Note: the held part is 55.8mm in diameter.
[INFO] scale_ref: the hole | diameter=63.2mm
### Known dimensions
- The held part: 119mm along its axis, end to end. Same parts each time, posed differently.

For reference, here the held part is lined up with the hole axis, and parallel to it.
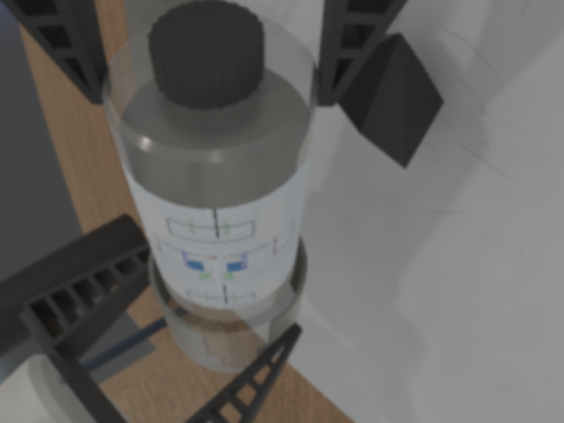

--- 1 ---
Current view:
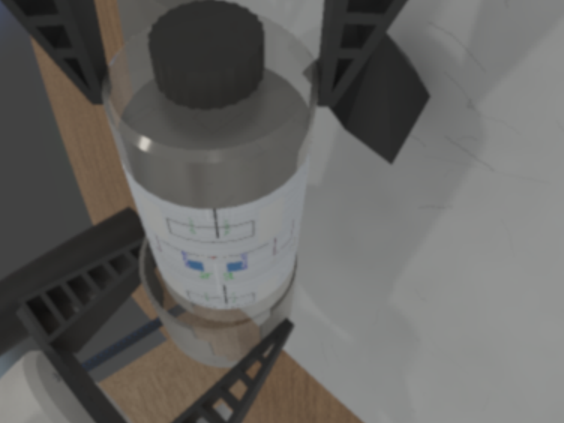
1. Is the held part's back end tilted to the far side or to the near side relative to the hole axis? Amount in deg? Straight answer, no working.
Far side, 1°
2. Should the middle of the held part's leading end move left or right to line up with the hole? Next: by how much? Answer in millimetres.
Left, 4 mm
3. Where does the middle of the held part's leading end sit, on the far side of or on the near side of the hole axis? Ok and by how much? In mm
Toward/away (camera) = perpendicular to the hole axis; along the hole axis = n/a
Near side, 3 mm
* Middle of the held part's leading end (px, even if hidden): (227, 260)

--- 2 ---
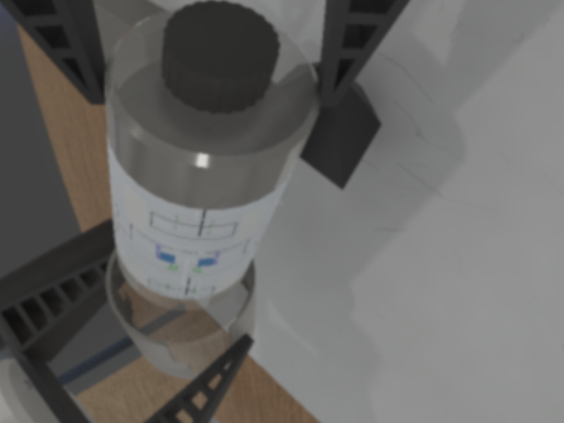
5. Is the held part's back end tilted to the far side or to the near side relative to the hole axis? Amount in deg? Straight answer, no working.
Near side, 6°
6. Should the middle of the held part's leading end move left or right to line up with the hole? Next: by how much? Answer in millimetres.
Left, 4 mm
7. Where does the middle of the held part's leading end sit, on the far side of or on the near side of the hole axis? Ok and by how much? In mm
Far side, 4 mm
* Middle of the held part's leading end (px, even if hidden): (183, 248)

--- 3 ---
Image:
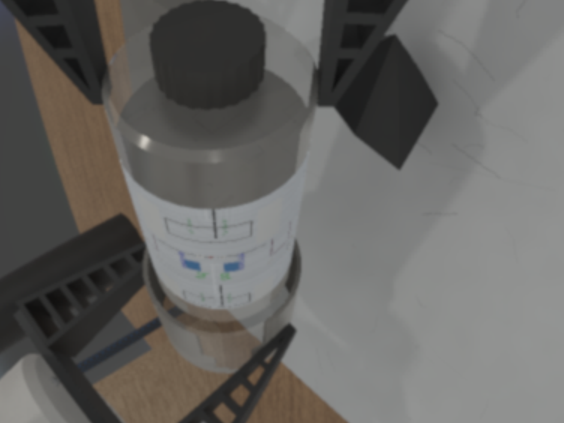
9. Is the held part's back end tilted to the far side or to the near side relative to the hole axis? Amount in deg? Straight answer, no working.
0°
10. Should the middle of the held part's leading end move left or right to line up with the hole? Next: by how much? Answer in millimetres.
0 mm
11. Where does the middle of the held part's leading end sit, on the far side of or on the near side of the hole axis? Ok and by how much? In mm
0 mm
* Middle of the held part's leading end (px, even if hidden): (222, 260)
